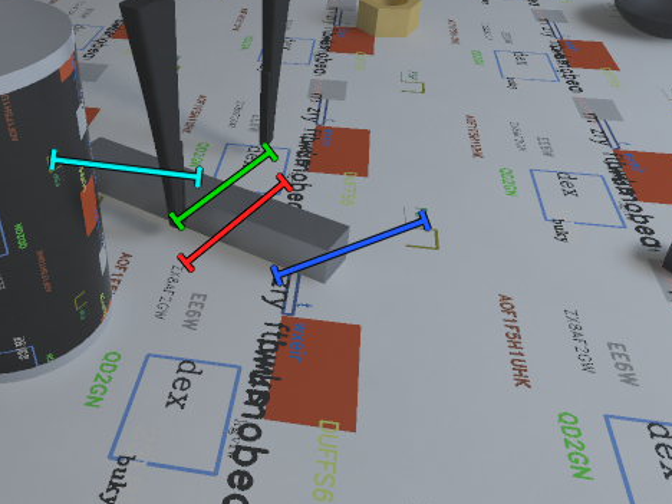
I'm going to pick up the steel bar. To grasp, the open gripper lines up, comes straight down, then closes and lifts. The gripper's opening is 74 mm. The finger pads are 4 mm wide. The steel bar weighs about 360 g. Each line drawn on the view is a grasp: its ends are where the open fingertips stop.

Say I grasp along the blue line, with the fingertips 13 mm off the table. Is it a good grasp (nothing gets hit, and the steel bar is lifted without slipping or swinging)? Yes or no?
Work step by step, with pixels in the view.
Open fingertips: (276, 275) and (424, 220)
Way in: clear.
The fingers overlap it by 4 mm from their tips.
They only catch its edge, so the first finger pushes it aside.
Answer: No
